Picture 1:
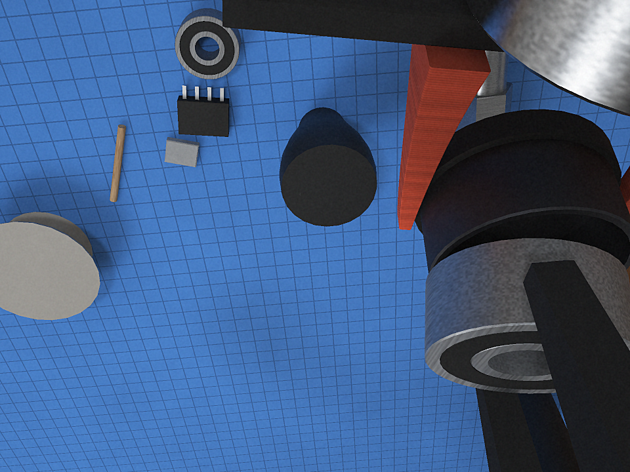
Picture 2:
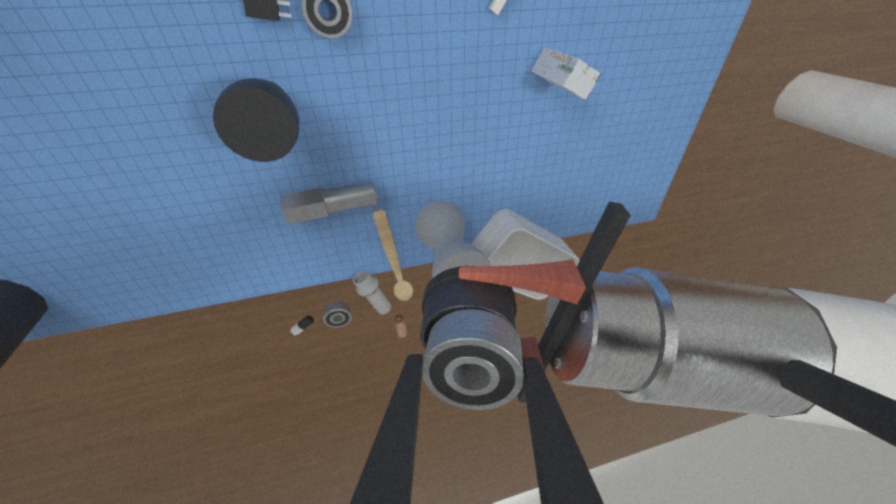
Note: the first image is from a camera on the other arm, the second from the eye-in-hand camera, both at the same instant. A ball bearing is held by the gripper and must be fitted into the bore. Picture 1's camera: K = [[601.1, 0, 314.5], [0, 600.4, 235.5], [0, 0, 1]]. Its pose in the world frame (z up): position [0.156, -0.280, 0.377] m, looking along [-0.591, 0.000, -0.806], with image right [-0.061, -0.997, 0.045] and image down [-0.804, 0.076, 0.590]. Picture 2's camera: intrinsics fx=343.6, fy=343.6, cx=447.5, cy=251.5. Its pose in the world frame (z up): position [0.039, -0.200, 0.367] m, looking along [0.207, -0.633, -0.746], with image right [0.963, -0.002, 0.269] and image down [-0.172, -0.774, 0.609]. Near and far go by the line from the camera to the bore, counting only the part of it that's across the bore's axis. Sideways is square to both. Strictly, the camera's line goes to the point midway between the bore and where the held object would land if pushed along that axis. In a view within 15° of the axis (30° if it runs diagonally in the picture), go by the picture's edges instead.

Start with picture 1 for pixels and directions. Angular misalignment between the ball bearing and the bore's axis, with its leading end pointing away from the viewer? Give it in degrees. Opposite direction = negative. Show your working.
Leading end at (522, 286)
10 mm back along its center line: (525, 332)
If it were straight, that would be at (532, 331)
The difference has a component of 0.4 px away from the viewer
At about 2.11 px/mm, that's 0.4 / 2.11 = 0.2 mm
Its tail end leans asin(0.2 / 10) = 1° that way, so its leading end points toward the viewer
Answer: -1
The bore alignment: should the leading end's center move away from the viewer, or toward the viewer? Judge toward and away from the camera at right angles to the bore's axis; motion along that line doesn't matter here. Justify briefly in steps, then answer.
Picture 1: leading end at (522, 286), bore at (530, 268)
Picture 2: leading end at (474, 346), bore at (468, 340)
Let g be the gap along the axis, d the offset away from picture 1's camera, and s the offset to the right in picture 1
s ≈ -2.5 mm
In picture 1 it looks 3.2 mm out along the axis: 0.87 g + 0.48 d + 0.01 s = 3.2
In picture 2 it looks 2.6 mm across the axis (right is positive): -0.95 d + 0.32 s = 2.6
Solving: g = 5.7 mm, d = -3.6 mm
Answer: away
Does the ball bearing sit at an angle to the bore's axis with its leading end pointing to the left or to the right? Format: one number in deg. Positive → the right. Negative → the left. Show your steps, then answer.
Leading end at (522, 286)
10 mm back along its center line: (525, 332)
If it were straight, that would be at (532, 331)
The difference has a component of 7.4 px to the left
At about 5.4 px/mm, that's 7.4 / 5.4 = 1.4 mm
Its tail end leans asin(1.4 / 10) = 8° that way, so its leading end points to the right
Answer: 8
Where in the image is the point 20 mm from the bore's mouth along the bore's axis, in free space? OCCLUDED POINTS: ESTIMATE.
(553, 357)
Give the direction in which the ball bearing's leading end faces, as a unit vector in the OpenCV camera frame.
[0.10, -0.86, 0.50]
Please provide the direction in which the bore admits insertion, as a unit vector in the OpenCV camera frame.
[-0.01, -0.82, 0.57]
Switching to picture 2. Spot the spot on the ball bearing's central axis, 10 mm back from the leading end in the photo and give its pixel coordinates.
(472, 364)
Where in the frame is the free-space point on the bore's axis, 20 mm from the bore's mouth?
(467, 381)
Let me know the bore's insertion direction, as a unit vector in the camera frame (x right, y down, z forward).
[0.06, -0.59, 0.80]
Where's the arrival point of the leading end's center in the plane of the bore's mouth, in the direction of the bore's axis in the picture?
(474, 335)
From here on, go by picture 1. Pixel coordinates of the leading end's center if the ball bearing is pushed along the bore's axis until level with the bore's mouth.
(516, 262)
